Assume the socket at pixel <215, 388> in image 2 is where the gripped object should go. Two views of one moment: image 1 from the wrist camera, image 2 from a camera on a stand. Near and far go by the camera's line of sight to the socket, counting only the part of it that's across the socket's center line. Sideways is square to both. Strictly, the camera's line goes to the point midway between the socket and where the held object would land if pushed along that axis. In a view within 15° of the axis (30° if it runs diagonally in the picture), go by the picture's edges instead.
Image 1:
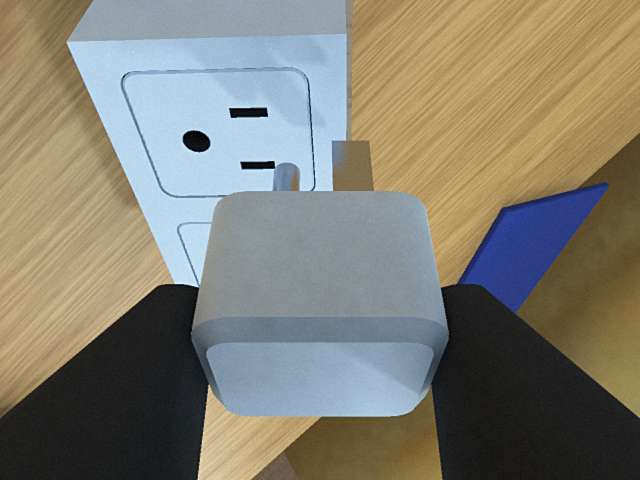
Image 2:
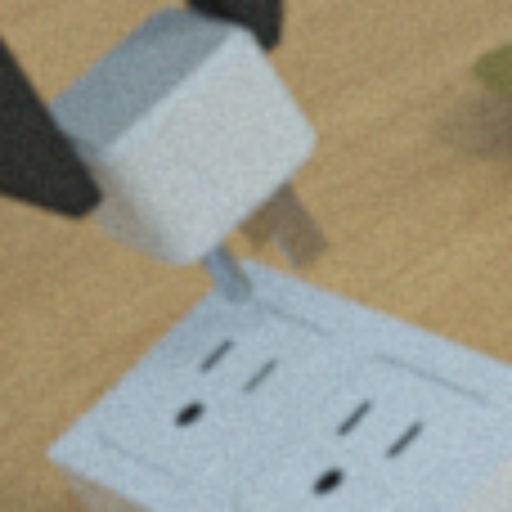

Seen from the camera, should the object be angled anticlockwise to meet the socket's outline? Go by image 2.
Yes
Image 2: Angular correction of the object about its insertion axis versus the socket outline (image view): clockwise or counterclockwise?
counterclockwise
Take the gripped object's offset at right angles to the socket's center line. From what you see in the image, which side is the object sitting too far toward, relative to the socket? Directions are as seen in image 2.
The right
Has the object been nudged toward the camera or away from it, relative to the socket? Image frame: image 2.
Away from it
